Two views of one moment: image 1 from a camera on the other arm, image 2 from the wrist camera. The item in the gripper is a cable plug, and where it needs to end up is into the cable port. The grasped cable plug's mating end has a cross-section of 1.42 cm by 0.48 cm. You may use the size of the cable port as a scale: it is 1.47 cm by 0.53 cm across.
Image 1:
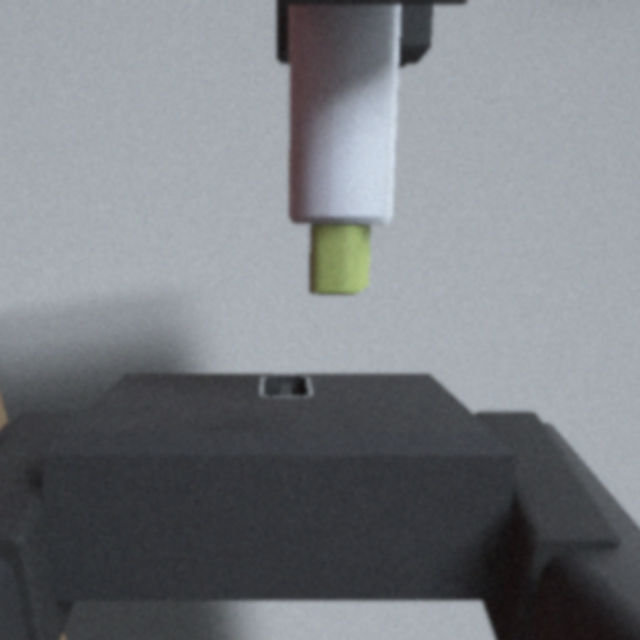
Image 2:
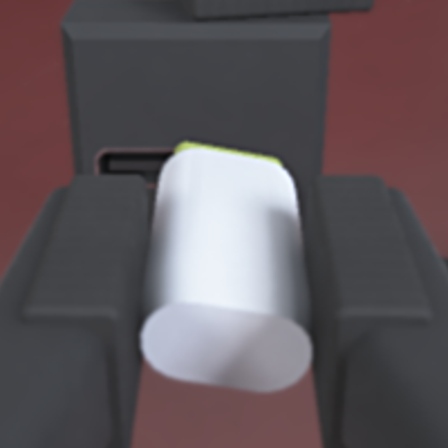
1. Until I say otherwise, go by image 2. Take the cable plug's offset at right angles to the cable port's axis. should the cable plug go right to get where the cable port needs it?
no
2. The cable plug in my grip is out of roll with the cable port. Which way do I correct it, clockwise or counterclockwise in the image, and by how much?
Counterclockwise, by 11°.
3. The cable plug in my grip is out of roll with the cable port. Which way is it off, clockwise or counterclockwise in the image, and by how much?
Clockwise, by 11°.
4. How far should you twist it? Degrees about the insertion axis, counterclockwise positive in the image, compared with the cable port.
+11
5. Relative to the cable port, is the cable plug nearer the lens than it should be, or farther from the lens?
Nearer
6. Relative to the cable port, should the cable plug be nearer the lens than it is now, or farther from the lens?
Farther
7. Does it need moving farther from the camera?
Yes.
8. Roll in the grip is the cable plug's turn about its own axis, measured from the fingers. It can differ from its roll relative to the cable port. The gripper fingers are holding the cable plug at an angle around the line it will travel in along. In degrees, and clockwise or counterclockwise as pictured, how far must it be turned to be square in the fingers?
11 degrees, counterclockwise
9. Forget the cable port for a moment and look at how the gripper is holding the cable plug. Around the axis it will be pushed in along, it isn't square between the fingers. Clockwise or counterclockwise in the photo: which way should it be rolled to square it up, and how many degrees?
counterclockwise, 11 degrees
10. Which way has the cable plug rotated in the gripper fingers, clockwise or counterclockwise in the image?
Clockwise
